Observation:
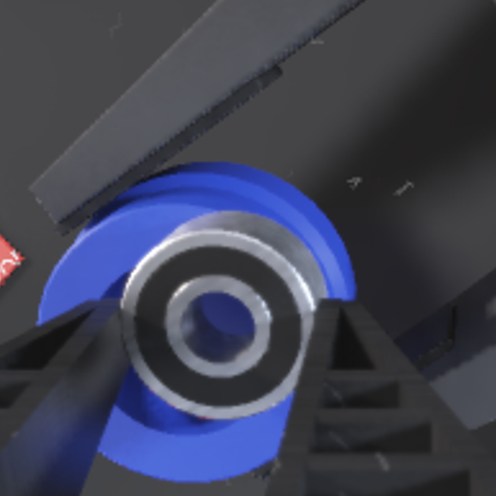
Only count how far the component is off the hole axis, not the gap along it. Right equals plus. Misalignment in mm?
7.1 mm
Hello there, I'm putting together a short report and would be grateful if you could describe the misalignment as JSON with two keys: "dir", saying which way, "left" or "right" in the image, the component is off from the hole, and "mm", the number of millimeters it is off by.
{"dir": "right", "mm": 7.1}
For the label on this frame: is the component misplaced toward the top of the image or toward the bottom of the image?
Top
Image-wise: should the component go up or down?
Down
